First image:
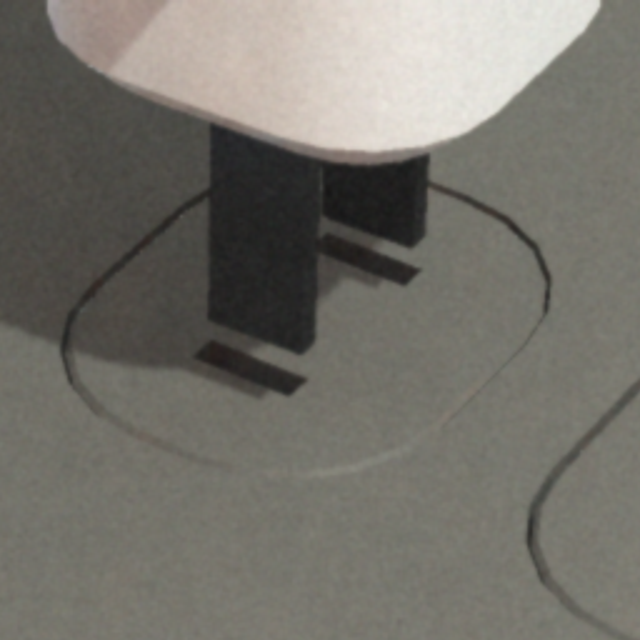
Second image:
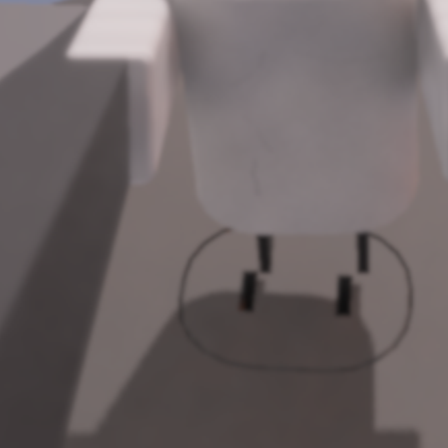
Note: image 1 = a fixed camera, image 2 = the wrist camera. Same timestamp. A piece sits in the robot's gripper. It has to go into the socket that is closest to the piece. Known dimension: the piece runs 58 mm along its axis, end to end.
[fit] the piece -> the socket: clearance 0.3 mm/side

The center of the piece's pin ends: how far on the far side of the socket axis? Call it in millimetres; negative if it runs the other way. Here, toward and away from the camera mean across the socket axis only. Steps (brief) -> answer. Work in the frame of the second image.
The second image: tip at (315,256), socket at (295,293)
The first image: tip at (318,283), socket at (308,312)
Let g be the gap along the axis, d the offset away from the second image's camera, and s the offset to the right in the second image
s ≈ 2.6 mm
In the second image it looks 4.5 mm out along the axis: 0.64 g + 0.77 d - 0.01 s = 4.5
In the first image it looks 1.7 mm out along the axis: 0.79 g - 0.29 d - 0.54 s = 1.7
Solving: g = 4.7 mm, d = 2.0 mm
=> 2.0

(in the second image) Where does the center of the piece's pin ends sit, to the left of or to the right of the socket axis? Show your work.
Tip at (315,256), socket at (295,293)
Gap along the axis ≈ 4.7 mm
Pushed straight in, it lands at (315,280)
Its miss has a component of 19.7 px right
Scale that way ≈ 7.53 px/mm
Offset = 19.7 / 7.53 = 2.6 mm
=> Right

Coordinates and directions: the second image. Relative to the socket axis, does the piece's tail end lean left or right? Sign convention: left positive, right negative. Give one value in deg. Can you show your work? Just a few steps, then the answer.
Tip at (315,256)
30 mm back along its center line: (303,87)
If it were straight, that would be at (314,87)
The difference has a component of 10.5 px left
At about 8.31 px/mm, that's 10.5 / 8.31 = 1.3 mm
Its tail end leans asin(1.3 / 30) = 2° that way, so its tip points right
=> 2

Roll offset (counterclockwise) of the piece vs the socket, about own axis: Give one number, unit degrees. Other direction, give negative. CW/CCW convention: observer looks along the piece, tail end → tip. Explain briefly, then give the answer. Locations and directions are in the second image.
Across its tip, its midline runs from (261,257) to (369,256)
Matched to the socket, that would run from (261,255) to (369,257)
So it's rolled about 2° counterclockwise
=> 2

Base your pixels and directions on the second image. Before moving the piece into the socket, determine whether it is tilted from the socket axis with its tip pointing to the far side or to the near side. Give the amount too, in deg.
0 degrees
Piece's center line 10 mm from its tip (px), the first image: (322,138)
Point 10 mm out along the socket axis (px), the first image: (309,175)
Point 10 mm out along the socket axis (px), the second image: (295,241)
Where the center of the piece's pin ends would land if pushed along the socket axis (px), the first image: (317,346)
